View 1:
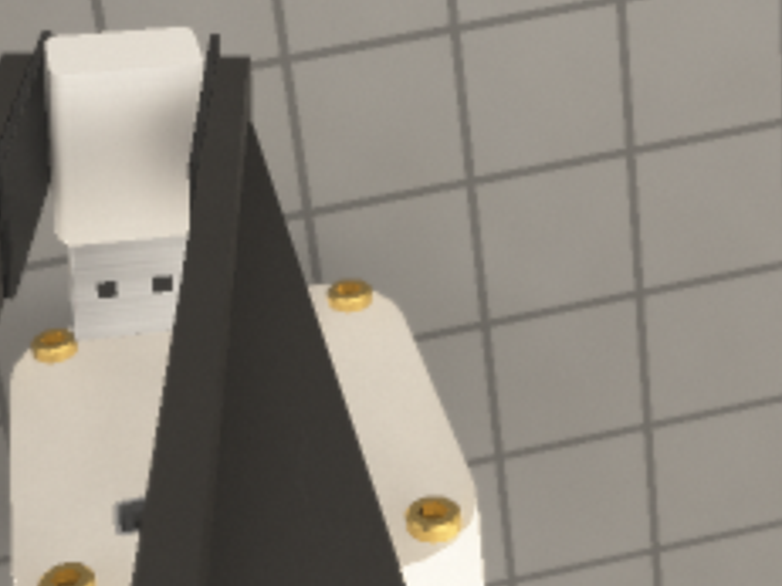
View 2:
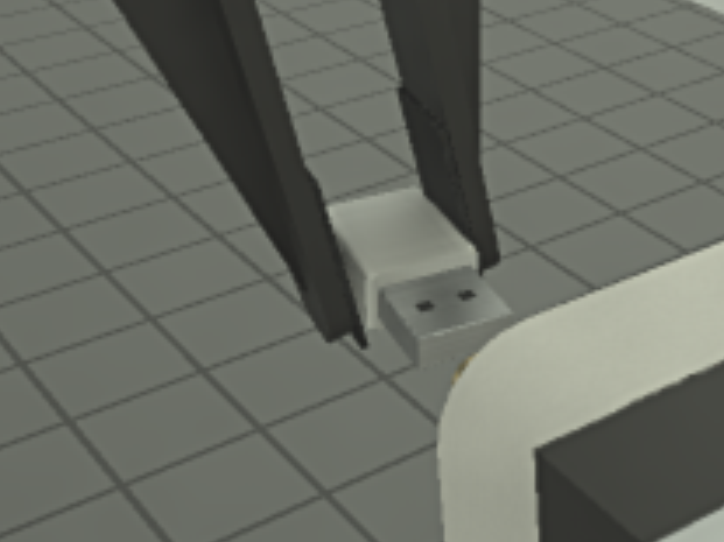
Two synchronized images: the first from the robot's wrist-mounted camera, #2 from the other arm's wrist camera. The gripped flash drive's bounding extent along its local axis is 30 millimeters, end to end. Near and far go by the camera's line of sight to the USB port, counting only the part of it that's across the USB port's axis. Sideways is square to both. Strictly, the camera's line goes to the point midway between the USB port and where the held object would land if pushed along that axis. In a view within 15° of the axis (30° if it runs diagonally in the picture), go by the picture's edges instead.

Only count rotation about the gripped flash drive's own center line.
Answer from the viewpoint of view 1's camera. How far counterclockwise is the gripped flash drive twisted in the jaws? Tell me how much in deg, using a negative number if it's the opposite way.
13

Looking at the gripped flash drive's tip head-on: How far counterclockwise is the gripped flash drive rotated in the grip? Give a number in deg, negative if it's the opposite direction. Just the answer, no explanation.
-13

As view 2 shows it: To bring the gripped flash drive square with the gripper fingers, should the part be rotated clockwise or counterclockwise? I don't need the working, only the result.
counterclockwise
